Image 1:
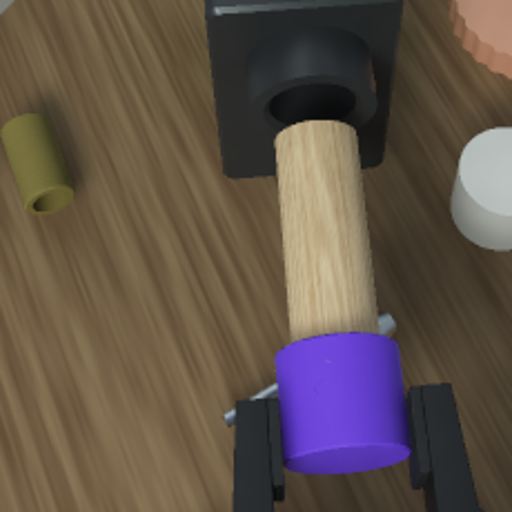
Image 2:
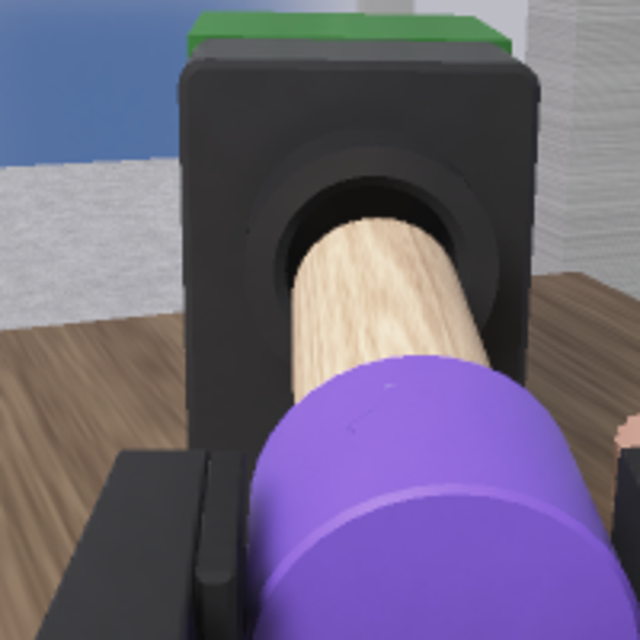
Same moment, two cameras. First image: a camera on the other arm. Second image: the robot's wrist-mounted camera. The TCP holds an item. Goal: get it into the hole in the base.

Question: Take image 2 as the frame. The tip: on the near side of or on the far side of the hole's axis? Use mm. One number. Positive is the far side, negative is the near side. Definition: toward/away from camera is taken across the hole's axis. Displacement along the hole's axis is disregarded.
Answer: 1.0
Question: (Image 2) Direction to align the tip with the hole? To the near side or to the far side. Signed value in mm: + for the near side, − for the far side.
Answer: 1.0
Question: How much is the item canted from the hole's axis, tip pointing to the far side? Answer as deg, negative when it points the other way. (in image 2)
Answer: -2.5
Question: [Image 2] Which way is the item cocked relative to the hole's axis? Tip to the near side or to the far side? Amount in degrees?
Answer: Near side, 2.5°
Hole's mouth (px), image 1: x=313, y=110
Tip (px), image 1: x=315, y=139
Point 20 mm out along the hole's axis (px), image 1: x=321, y=183
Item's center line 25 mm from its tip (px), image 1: x=325, y=236
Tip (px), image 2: x=376, y=298
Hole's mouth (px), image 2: x=372, y=273
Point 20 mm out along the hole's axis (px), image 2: x=384, y=321
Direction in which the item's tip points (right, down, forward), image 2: [-0.09, -0.34, 0.94]
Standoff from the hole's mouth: 7.5 mm
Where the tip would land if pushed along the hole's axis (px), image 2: x=372, y=281
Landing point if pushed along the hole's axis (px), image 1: x=312, y=112
